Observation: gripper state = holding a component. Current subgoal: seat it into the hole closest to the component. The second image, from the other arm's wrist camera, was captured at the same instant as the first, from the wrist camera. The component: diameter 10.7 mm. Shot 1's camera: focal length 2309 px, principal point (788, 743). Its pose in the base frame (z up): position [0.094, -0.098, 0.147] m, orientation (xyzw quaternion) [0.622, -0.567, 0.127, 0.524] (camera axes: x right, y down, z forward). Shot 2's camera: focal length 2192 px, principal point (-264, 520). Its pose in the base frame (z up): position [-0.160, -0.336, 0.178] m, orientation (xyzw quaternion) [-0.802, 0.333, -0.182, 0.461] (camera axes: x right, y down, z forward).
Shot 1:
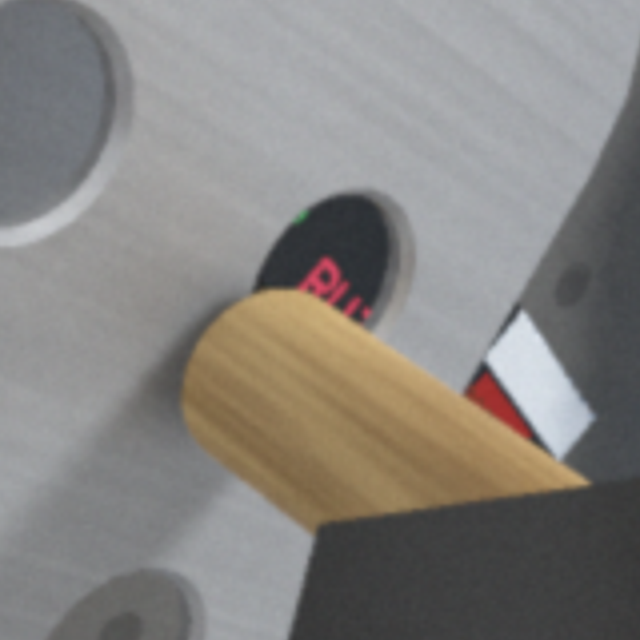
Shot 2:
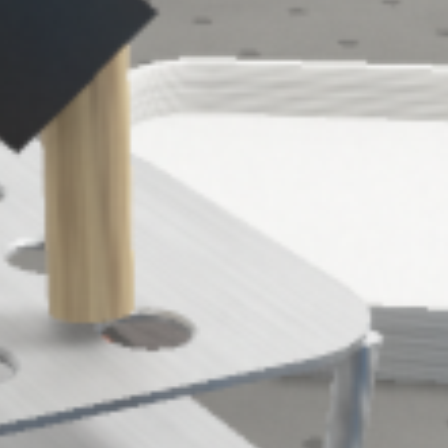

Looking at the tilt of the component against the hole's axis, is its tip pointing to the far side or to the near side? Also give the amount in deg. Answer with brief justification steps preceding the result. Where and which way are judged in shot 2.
If it were straight, the component would be seen about 65° from end-on
It's seen about 73° from end-on
Its rear end leans 73 - 65 = 8° to the far side, so its tip points to the near side
So: near side, 8 degrees
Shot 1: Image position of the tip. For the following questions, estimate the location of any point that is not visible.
(268, 379)
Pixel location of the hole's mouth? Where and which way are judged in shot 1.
(333, 291)
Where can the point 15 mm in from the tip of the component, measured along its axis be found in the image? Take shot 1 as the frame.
(423, 493)
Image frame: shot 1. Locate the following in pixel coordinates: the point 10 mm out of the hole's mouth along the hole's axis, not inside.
(454, 367)
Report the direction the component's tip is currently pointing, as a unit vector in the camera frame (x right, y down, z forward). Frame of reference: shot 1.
[-0.67, -0.49, 0.56]
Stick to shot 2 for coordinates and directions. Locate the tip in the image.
(91, 310)
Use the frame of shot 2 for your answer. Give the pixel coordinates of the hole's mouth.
(146, 328)
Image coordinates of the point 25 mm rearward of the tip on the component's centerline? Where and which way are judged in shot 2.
(85, 113)
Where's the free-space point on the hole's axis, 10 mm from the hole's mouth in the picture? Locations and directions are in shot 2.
(153, 255)
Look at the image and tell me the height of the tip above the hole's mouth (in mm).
2.1 mm
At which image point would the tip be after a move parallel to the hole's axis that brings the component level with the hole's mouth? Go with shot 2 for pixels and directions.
(90, 325)
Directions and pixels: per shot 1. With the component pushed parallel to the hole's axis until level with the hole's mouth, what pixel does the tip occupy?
(243, 363)
